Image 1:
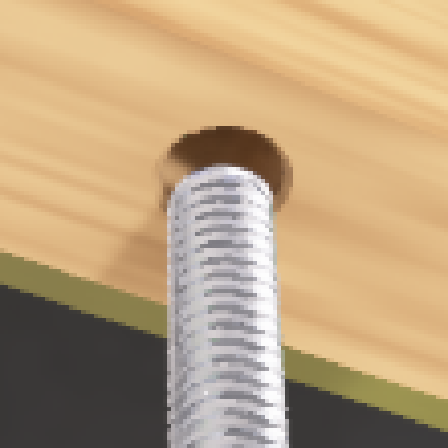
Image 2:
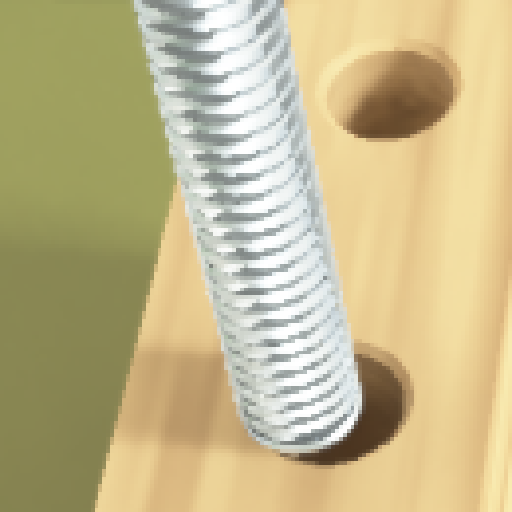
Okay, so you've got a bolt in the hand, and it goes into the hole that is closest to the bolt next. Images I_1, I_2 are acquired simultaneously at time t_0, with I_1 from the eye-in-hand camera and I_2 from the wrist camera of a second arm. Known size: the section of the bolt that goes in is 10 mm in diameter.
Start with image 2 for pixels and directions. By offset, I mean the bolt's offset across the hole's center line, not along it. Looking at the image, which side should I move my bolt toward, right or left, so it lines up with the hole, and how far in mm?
Right, 2.5 mm
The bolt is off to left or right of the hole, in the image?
Left
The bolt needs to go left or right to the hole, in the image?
Right
